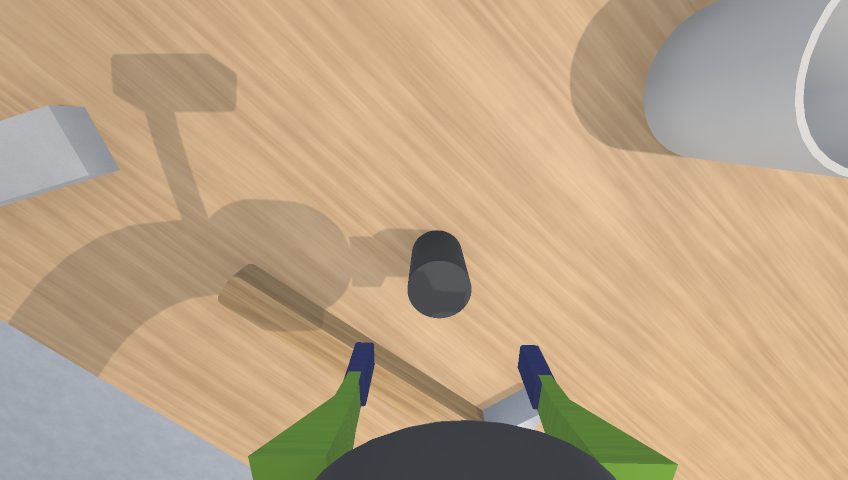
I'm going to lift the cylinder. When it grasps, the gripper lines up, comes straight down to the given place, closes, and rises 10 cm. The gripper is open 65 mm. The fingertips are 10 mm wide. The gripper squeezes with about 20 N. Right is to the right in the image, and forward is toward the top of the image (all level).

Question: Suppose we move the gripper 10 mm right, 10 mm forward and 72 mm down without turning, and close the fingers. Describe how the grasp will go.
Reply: It's held firmly, and lifts cleanly.

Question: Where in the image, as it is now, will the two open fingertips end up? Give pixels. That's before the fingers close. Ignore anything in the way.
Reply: (405, 268) and (506, 270)

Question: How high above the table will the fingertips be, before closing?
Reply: 33 mm
